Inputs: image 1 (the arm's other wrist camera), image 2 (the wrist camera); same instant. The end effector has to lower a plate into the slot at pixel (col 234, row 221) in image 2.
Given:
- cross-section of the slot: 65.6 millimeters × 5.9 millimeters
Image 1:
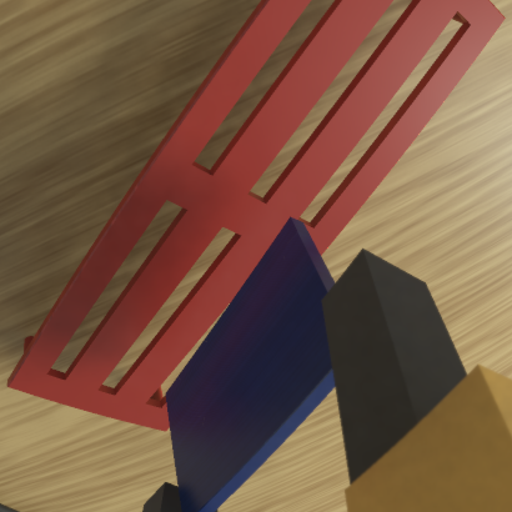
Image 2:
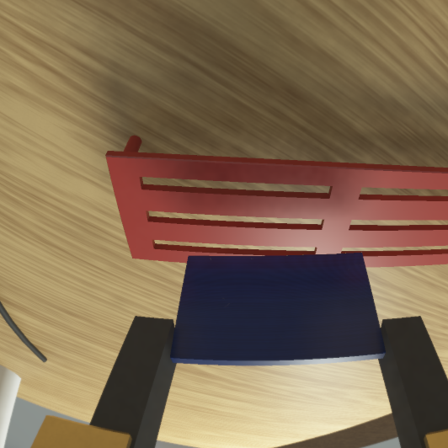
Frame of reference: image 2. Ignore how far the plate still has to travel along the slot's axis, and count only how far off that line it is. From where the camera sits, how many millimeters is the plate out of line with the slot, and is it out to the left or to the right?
15 mm, to the right

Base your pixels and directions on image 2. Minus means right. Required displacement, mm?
15 mm

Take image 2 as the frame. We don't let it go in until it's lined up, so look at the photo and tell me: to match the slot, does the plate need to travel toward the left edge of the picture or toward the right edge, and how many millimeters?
Toward the left edge, 15 mm

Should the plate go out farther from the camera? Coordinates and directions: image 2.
No

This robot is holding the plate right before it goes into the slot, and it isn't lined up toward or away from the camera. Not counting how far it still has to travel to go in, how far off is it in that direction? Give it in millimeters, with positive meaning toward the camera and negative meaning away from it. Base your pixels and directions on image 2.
-9 mm

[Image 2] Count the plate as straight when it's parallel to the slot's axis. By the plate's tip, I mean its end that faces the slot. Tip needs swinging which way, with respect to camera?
Toward the camera.

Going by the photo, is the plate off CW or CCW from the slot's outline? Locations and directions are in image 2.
It's off 5° CCW.

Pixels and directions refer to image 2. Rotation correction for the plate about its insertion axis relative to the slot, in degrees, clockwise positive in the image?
+5

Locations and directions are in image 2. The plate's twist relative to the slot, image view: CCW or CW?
CCW
